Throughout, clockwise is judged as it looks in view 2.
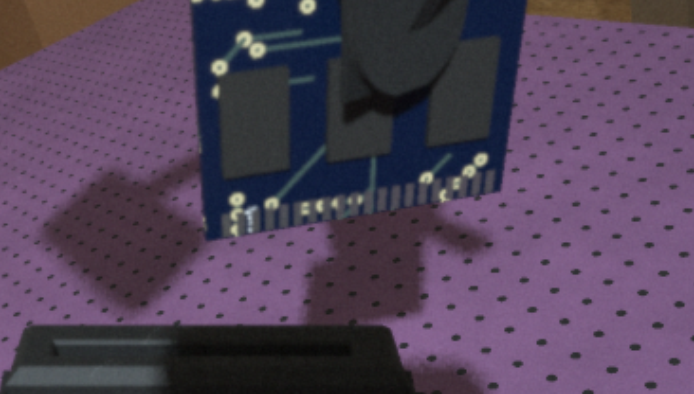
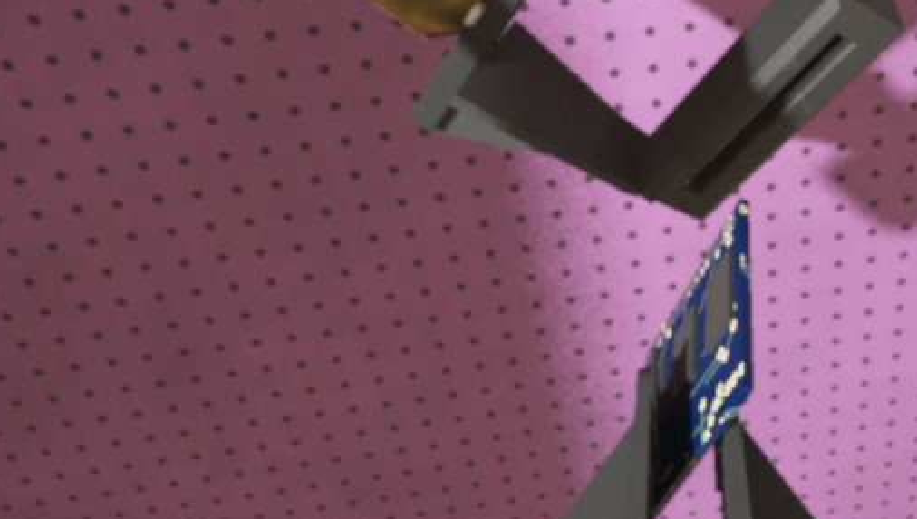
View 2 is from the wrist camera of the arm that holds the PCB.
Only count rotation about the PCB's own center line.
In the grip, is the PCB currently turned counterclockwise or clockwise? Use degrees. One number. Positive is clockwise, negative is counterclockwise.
22.5
